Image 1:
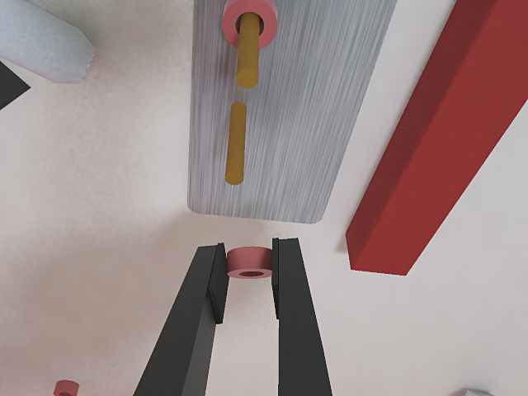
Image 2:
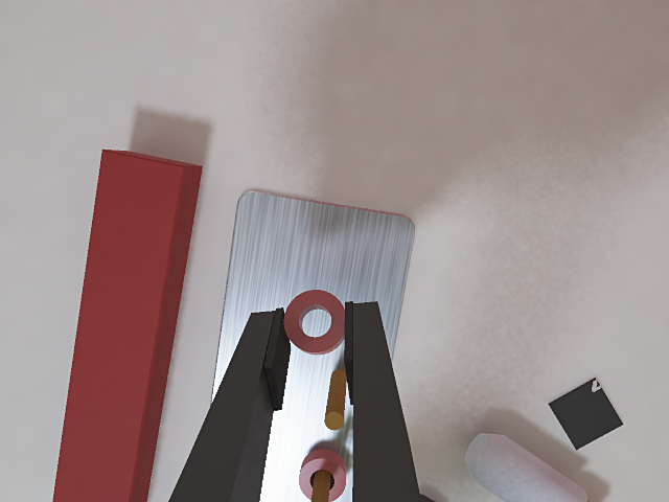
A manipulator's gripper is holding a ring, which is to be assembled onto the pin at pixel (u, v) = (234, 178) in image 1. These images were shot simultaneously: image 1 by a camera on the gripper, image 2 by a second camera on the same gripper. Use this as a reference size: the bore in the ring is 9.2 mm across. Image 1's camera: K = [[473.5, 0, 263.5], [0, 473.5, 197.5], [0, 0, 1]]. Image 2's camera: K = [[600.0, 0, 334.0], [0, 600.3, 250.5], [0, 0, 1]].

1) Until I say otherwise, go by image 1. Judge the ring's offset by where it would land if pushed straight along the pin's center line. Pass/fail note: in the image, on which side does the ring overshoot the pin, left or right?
Right

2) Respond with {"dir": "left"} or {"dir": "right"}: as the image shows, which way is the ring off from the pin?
{"dir": "right"}

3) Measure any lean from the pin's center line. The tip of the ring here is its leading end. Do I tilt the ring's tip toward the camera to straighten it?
No.

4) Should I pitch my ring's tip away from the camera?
Yes.

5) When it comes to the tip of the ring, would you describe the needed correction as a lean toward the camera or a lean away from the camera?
Away

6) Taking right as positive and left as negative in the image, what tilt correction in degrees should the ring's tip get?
3°

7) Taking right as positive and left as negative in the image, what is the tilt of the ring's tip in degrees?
-3°

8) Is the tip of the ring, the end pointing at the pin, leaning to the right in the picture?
No

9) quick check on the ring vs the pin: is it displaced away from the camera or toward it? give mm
away from the camera, 32.0 mm
